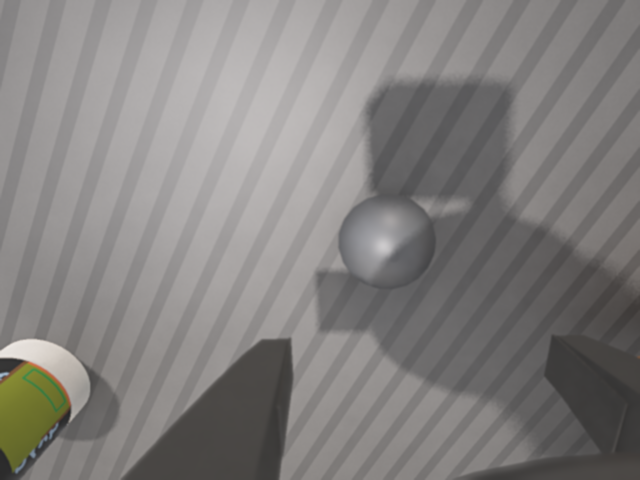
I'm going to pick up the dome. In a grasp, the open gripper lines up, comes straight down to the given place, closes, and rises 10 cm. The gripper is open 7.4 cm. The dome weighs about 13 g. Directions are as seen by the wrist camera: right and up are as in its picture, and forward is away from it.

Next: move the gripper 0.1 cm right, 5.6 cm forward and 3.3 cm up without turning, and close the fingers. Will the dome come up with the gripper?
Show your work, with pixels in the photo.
Open fingertips: (303, 243) and (470, 240)
Their height above the table: 0.4 cm
Way in: clear.
The fingers overlap it by 1.8 cm from their tips.
Width at the pads: 4.2 cm
Once gripped, the pads press on it about 15° from head-on.
Weight: about 13 g
Center of mass: (388, 247), 0.1 cm horizontally from the middle of where it's gripped
The pads can hold that.
Answer: Yes.
